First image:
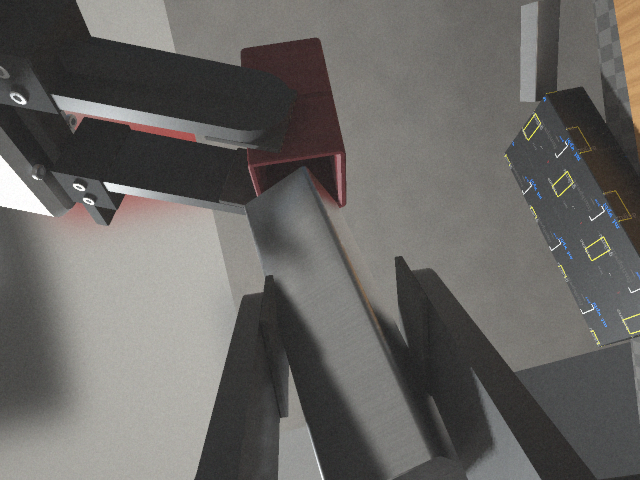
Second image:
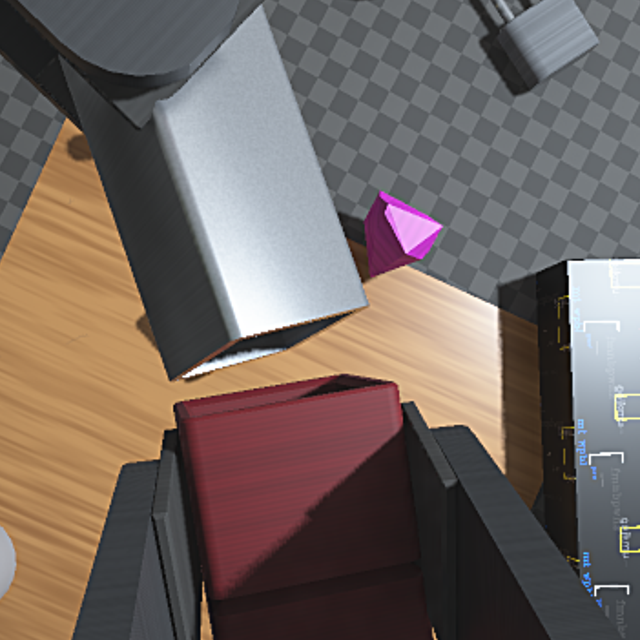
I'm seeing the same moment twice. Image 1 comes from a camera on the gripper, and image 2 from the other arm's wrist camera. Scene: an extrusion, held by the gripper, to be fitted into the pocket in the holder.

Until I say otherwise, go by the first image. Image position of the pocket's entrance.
[301, 187]

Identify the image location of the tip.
[292, 206]

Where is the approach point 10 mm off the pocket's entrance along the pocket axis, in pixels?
[305, 216]

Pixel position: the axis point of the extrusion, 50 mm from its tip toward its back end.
[357, 370]

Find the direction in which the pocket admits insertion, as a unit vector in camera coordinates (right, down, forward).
[-0.13, -0.85, 0.50]

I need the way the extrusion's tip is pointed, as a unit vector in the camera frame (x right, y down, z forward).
[-0.29, -0.73, 0.62]

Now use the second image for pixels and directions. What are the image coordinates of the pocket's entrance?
[274, 393]

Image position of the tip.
[266, 345]

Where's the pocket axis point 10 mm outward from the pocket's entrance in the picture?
[261, 316]

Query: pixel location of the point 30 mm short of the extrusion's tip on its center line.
[188, 121]

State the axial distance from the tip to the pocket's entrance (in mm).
6.3 mm

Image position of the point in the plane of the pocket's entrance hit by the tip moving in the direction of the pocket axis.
[274, 395]

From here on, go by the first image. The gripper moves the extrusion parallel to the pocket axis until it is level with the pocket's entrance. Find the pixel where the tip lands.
[290, 188]

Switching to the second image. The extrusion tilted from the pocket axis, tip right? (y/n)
Yes

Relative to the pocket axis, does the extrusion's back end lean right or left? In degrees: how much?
Left, 10.2°

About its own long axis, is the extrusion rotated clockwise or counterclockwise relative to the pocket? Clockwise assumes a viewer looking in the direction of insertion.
Counterclockwise

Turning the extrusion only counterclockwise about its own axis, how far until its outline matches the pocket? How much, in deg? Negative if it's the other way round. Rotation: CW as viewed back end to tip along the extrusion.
-23.7

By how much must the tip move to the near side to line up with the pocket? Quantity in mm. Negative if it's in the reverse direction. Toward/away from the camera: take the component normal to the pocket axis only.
-3.1

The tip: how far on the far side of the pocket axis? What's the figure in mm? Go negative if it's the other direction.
-3.1

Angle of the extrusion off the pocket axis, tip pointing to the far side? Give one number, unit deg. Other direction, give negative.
-9.1

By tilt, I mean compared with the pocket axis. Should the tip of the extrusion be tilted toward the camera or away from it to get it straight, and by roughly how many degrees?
Away from the camera, 9.1°

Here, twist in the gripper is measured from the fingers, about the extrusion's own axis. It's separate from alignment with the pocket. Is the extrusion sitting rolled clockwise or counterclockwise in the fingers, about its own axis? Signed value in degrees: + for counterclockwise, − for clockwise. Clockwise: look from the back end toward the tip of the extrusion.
24.2
